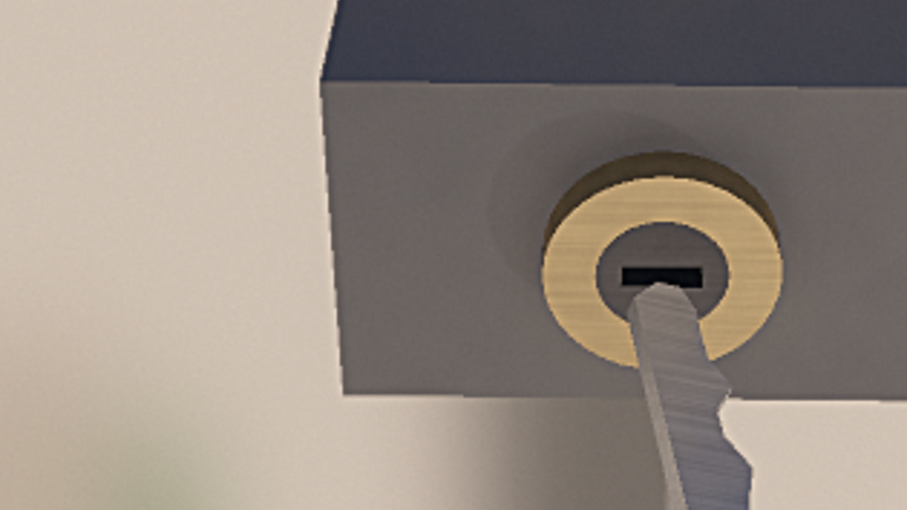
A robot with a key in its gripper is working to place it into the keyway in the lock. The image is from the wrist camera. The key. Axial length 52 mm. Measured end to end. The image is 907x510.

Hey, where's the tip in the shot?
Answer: (664, 293)

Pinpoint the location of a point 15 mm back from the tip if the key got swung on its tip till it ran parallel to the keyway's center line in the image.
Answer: (669, 403)

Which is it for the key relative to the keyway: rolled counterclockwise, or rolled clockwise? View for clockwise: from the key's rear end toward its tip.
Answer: Clockwise

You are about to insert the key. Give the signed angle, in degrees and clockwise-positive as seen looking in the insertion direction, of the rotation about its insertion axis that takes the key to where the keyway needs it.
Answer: -20°

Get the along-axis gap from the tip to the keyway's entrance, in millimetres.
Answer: 20.0

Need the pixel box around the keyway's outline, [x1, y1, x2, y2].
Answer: [621, 265, 703, 287]

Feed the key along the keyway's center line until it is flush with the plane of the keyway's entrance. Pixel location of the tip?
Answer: (659, 168)

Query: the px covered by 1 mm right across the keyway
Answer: 9.9

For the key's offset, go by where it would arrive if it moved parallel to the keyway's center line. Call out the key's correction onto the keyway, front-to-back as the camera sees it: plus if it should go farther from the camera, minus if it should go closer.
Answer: +13.2 mm

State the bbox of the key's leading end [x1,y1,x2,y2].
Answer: [649, 282, 680, 304]

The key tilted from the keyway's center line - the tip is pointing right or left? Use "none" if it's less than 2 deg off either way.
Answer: Left

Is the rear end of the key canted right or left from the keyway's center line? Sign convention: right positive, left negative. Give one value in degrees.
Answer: 8

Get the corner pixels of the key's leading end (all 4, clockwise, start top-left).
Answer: (657, 282), (680, 287), (672, 304), (649, 299)

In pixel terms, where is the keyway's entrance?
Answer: (662, 276)

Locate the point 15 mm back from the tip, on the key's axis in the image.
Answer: (694, 402)
